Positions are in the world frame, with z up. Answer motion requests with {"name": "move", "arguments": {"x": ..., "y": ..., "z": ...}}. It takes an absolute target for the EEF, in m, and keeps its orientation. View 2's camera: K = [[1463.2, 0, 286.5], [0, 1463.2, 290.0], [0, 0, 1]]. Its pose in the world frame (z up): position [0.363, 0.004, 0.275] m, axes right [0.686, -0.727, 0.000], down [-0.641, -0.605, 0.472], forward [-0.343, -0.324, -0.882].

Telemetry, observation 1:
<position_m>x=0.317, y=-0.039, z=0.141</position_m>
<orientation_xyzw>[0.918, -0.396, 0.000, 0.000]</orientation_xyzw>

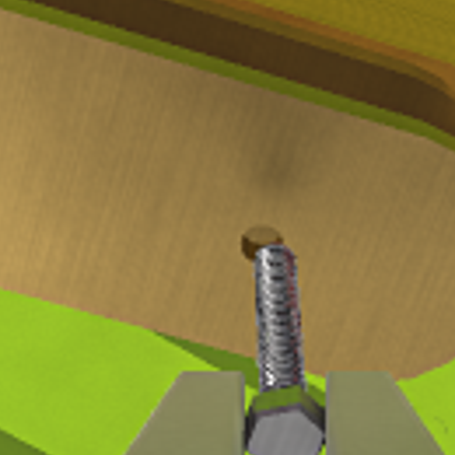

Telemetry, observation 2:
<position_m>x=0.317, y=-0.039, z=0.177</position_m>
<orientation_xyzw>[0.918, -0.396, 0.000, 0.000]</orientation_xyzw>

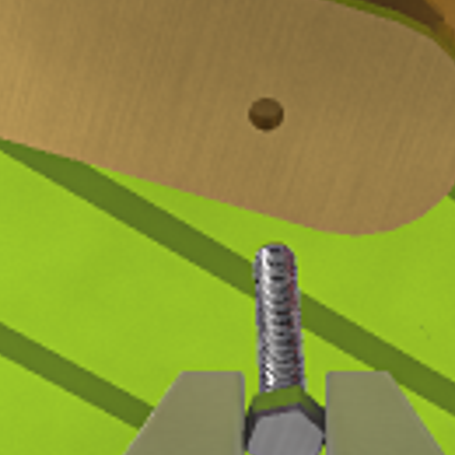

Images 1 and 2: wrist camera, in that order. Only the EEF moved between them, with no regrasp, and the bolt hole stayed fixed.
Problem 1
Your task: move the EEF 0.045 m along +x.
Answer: {"name": "move", "arguments": {"x": 0.362, "y": -0.039, "z": 0.177}}
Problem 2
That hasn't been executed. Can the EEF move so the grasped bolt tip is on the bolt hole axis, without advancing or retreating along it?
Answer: {"name": "move", "arguments": {"x": 0.314, "y": -0.040, "z": 0.177}}
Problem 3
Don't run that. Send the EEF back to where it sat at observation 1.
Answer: {"name": "move", "arguments": {"x": 0.317, "y": -0.039, "z": 0.141}}
